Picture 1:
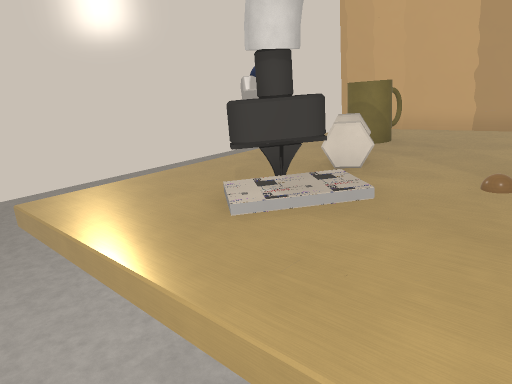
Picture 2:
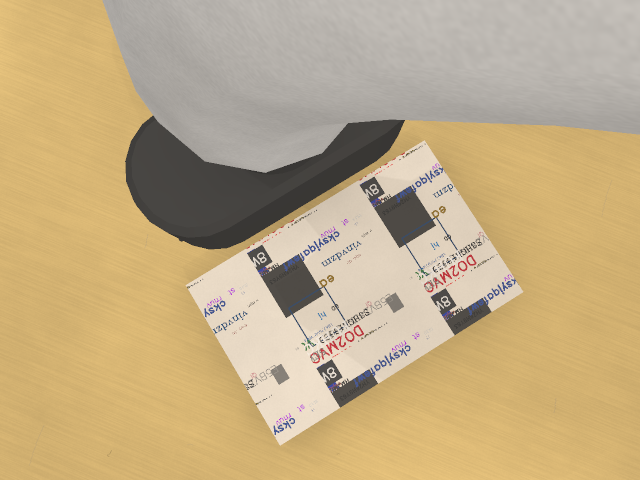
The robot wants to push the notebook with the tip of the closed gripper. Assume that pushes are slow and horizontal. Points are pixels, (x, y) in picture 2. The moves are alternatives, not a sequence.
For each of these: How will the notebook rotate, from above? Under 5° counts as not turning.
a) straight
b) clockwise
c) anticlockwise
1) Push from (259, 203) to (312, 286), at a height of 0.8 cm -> c
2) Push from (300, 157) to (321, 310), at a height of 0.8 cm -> c
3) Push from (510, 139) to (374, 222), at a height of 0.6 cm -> c
